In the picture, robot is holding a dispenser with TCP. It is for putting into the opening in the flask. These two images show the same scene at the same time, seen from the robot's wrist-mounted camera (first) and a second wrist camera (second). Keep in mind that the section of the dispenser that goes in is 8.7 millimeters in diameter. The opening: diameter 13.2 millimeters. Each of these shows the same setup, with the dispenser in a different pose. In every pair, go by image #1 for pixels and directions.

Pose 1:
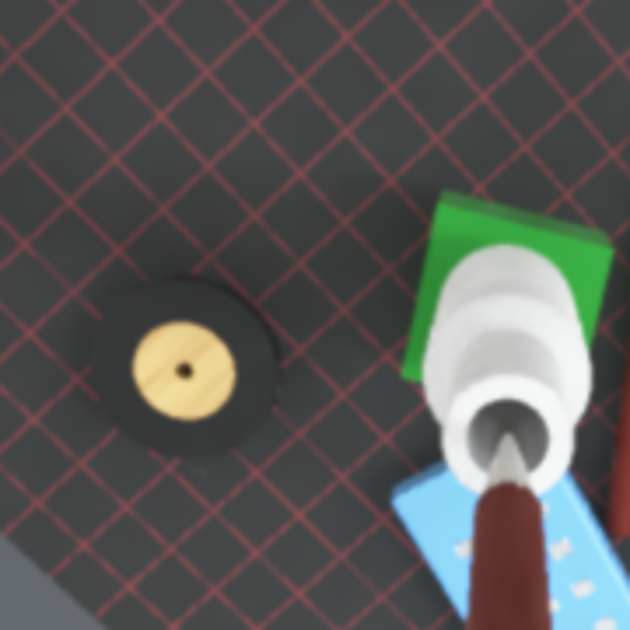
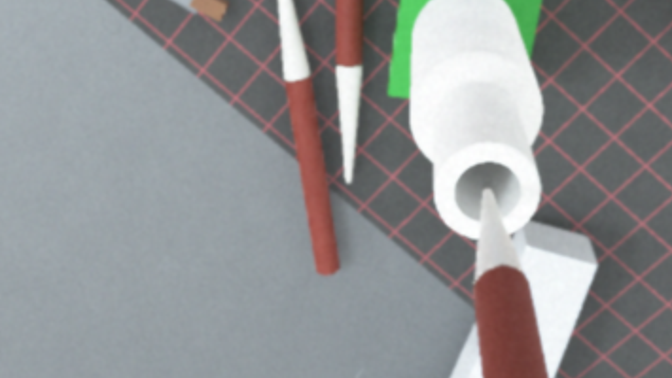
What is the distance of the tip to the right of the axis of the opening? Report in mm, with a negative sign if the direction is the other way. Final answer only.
0.0

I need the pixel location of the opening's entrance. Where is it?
(508, 439)

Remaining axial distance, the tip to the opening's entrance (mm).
0.2 mm

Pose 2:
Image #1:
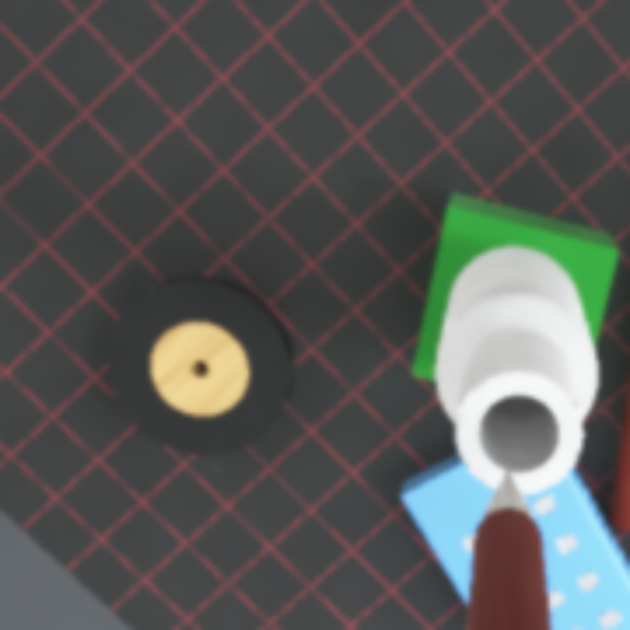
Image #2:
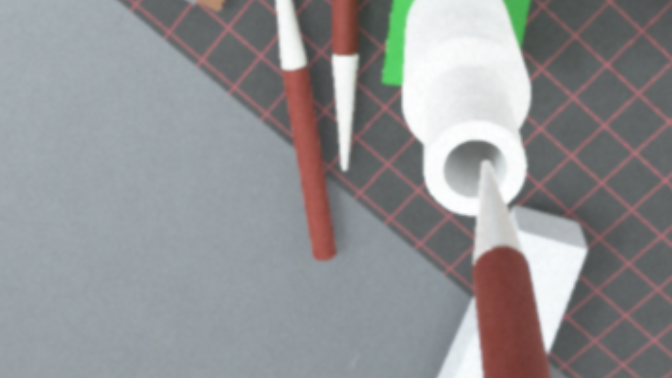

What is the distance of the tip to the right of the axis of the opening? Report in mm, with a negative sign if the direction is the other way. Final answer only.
-2.1

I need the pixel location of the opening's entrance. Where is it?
(519, 434)

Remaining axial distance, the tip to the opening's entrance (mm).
10.1 mm

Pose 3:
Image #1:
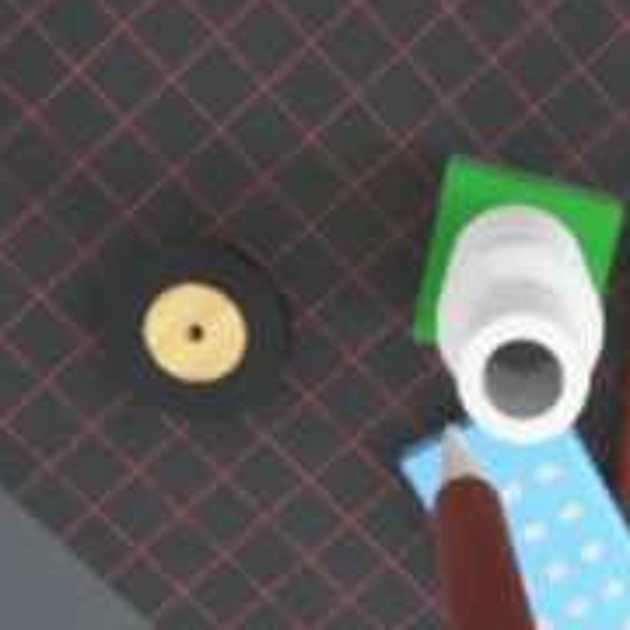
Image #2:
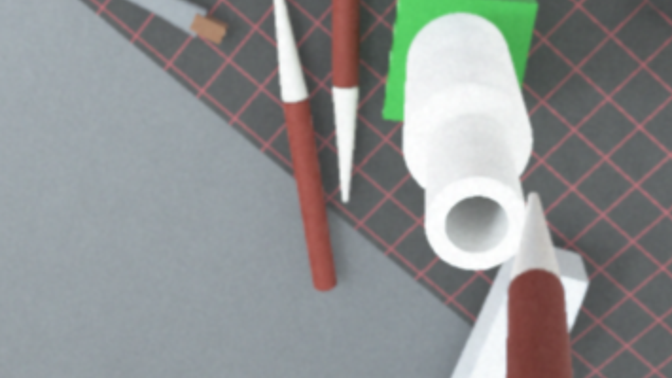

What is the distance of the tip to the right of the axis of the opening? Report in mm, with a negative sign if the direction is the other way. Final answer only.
-11.3

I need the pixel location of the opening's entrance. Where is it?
(522, 379)

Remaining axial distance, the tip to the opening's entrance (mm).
4.7 mm

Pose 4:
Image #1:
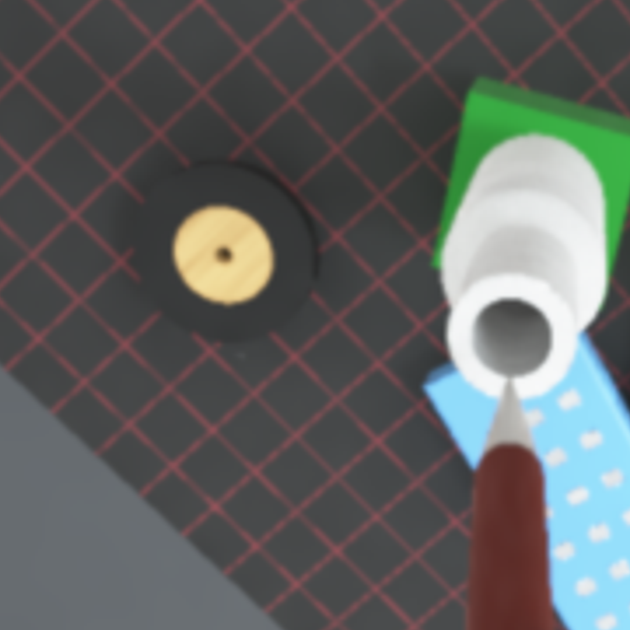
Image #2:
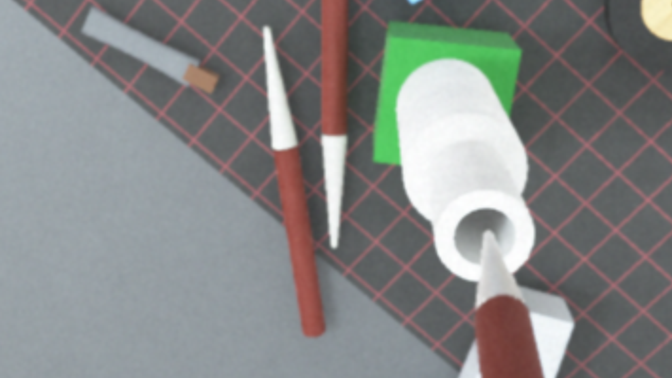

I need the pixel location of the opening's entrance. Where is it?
(512, 338)

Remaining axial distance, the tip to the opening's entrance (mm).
11.1 mm
